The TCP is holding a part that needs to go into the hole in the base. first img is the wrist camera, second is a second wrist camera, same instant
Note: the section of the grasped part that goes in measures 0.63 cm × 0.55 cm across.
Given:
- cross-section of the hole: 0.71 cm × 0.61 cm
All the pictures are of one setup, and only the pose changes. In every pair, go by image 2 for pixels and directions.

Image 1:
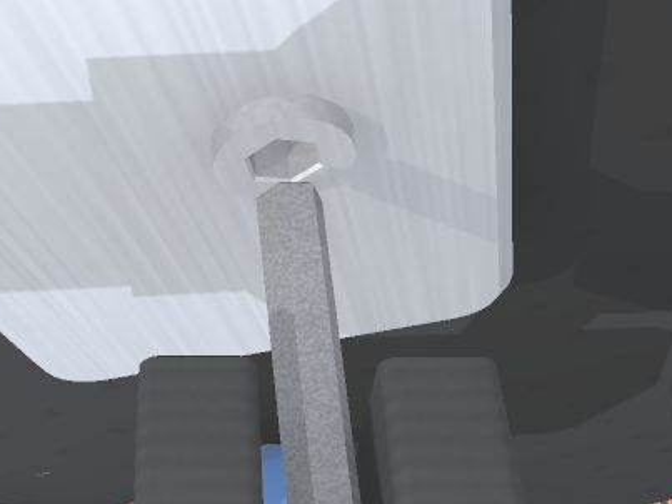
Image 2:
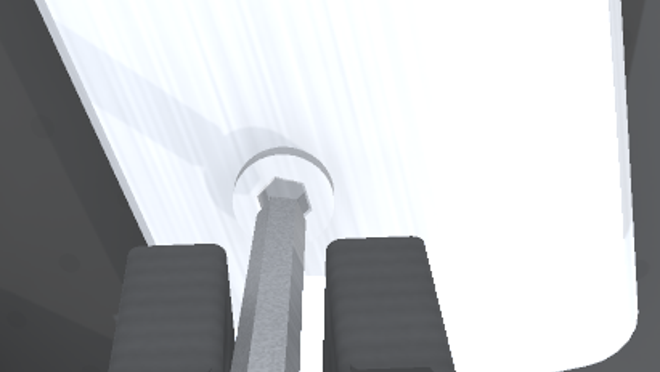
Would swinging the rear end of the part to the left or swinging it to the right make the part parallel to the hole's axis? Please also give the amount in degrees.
0 degrees

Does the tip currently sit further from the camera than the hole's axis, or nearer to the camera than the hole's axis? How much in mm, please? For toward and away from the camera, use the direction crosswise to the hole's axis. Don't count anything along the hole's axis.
0 mm

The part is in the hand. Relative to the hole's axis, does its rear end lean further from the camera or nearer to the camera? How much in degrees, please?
0 degrees

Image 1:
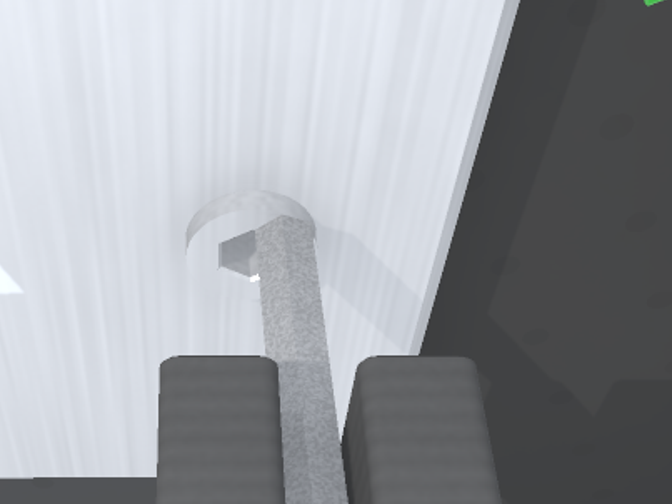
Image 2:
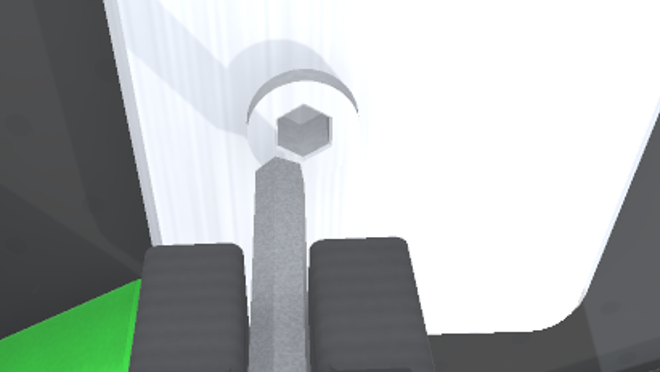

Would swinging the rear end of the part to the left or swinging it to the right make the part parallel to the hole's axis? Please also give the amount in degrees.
right, 1 degree

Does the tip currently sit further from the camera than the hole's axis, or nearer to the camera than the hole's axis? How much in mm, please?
further, 5 mm

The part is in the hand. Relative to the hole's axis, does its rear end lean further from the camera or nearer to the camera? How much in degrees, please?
further, 1 degree

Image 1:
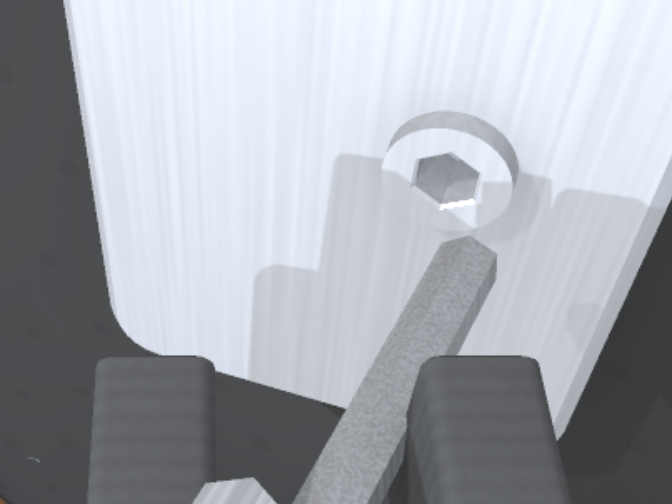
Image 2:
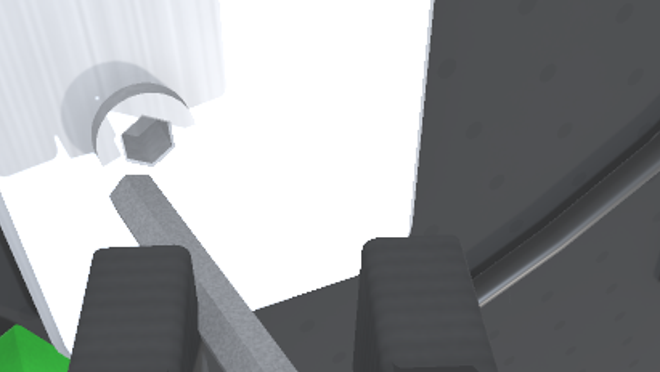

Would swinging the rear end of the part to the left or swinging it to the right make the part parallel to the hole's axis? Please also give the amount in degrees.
left, 6 degrees

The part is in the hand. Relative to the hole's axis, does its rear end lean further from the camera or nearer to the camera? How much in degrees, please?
further, 5 degrees

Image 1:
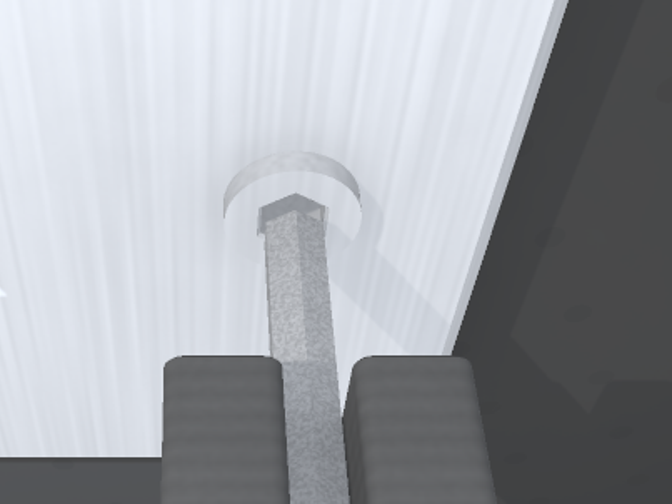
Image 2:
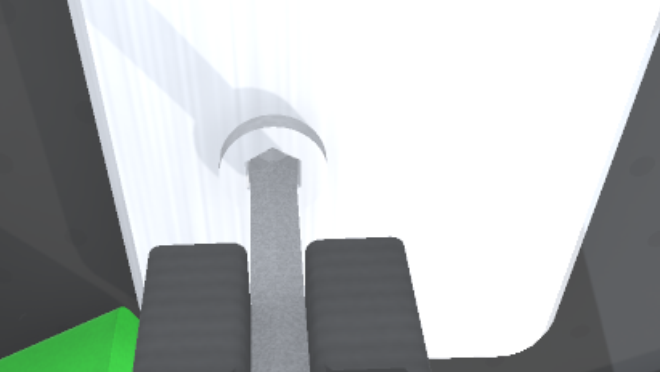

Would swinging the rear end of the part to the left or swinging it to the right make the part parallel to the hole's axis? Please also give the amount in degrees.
0 degrees

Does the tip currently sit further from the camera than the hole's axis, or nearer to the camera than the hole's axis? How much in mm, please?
0 mm

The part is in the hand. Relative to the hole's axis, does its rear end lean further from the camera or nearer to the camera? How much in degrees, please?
0 degrees

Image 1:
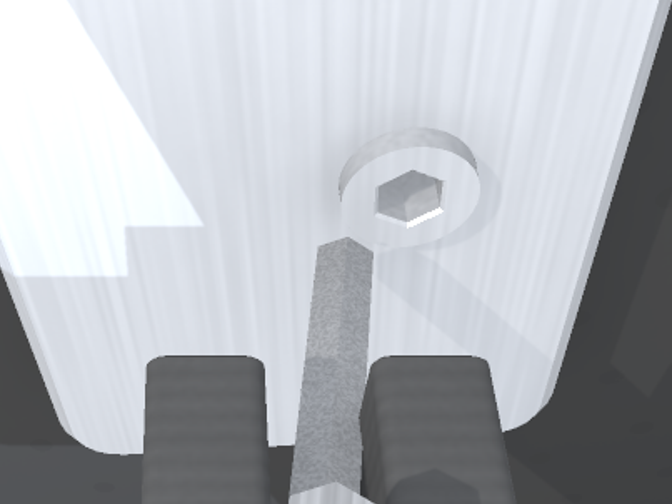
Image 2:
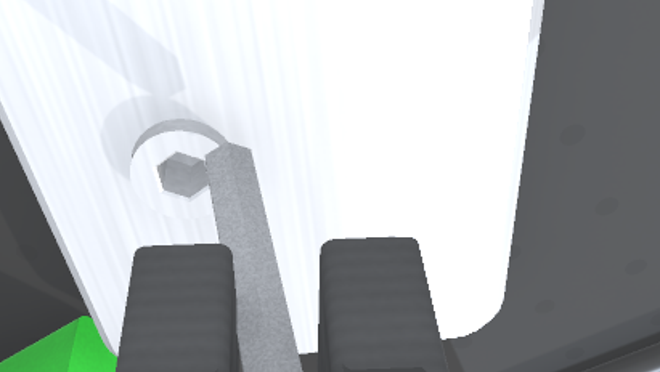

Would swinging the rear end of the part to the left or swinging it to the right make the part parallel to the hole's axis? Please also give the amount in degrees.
left, 10 degrees

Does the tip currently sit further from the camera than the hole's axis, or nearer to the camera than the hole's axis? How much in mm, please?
nearer, 6 mm

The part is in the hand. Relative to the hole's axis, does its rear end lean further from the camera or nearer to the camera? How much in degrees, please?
further, 8 degrees

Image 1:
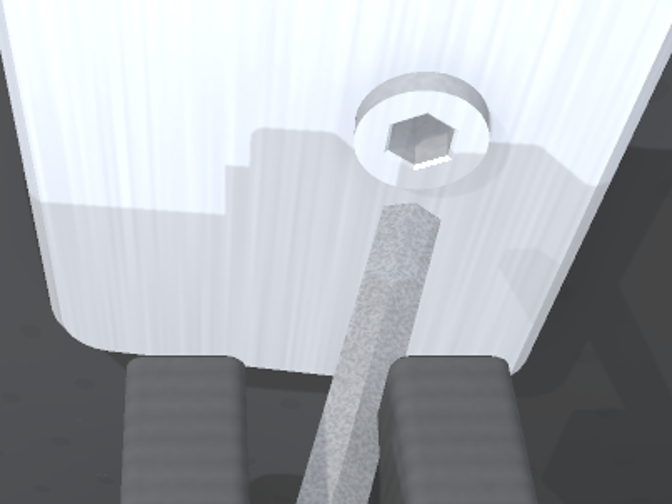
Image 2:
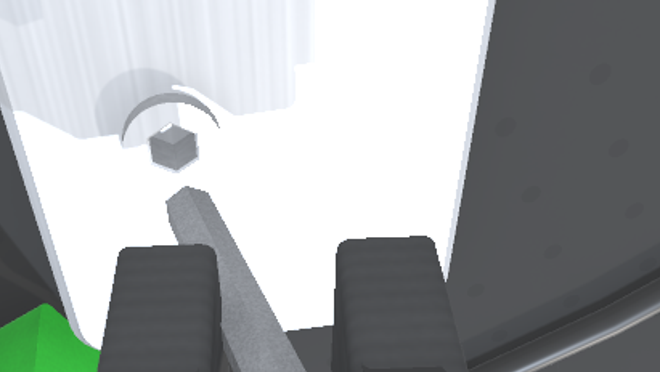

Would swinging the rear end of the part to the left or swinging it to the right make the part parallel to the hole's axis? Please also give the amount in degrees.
left, 10 degrees

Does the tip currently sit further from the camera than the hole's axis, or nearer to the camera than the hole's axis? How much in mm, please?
further, 1 mm

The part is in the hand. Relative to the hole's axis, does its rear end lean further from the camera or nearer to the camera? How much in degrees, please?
nearer, 4 degrees
